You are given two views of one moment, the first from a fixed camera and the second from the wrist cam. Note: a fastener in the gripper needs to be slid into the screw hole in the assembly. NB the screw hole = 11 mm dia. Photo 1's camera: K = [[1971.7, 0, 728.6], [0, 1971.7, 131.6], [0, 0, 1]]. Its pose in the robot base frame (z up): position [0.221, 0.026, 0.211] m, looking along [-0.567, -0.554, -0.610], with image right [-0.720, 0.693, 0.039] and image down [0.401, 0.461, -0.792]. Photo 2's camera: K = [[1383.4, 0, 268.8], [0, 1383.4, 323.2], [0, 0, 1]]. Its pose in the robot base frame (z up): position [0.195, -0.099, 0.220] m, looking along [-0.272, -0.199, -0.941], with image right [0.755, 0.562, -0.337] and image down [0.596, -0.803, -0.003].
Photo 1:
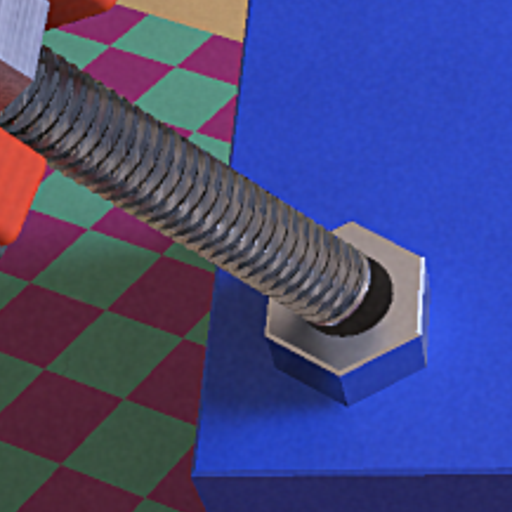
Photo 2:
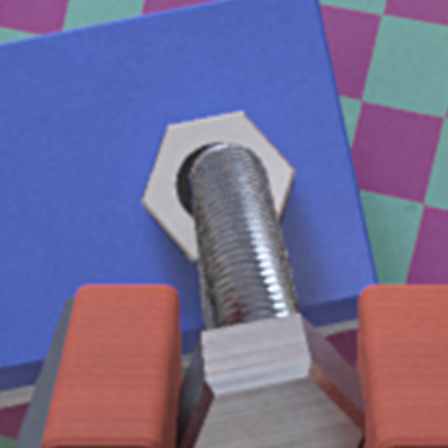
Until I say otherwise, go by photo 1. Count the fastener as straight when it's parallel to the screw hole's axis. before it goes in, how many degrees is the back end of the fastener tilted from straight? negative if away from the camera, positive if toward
-11°

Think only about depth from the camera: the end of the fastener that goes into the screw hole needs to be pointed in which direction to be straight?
Away from the camera

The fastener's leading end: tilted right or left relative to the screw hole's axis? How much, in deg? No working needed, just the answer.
32° right

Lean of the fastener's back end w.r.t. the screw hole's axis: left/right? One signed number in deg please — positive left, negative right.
32

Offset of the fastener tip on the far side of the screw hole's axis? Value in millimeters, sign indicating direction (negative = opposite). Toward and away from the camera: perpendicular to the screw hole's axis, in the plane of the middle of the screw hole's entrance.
-1.4

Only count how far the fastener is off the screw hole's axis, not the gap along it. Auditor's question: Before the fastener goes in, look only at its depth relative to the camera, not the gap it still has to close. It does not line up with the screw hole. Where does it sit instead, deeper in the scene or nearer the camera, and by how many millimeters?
Nearer the camera, 1.4 mm
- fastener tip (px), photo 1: (338, 288)
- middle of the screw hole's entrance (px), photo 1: (345, 294)
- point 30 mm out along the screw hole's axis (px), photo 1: (313, 160)
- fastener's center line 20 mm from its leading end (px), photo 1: (217, 212)
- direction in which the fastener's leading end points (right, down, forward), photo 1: [0.50, 0.46, 0.73]
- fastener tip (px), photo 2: (228, 177)
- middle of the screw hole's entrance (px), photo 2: (217, 184)
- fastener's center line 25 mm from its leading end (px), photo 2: (243, 265)
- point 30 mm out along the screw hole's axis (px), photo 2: (207, 135)
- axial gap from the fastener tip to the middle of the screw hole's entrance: 4.4 mm
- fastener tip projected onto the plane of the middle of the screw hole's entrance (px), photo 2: (229, 184)
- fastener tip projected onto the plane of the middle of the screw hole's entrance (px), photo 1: (343, 306)

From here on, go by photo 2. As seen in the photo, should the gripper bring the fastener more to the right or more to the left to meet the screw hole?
It should bring it more to the left.

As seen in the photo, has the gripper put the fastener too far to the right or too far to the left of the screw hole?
It has put it too far to the right.

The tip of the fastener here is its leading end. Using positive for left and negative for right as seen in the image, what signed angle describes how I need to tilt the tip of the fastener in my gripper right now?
-5°
